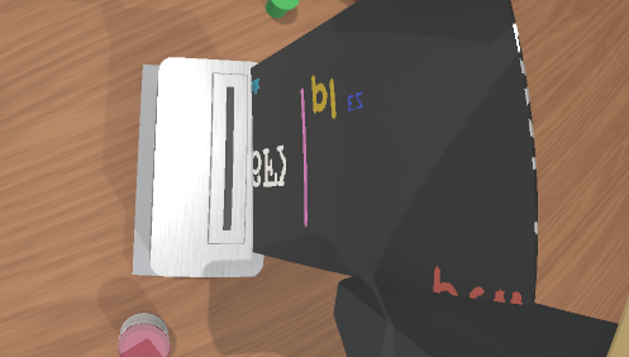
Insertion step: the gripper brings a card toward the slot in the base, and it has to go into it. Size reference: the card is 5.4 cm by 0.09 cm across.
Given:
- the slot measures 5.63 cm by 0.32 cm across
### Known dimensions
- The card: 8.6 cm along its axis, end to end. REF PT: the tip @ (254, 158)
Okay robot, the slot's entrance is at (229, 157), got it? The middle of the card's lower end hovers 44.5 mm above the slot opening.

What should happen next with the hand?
Tilt the card's tail end 12.0° left, pivoting on its tip. Move the card 1.2 mm right and 3.7 mm up in the image. Then guide it straight in.
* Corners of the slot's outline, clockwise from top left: (226, 86), (234, 87), (231, 230), (222, 230)
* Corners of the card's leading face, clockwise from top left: (250, 72), (253, 72), (255, 247), (252, 247)
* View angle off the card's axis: 26.2°
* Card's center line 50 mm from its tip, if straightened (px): (319, 137)
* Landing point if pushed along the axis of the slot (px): (226, 167)
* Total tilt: 12.0°
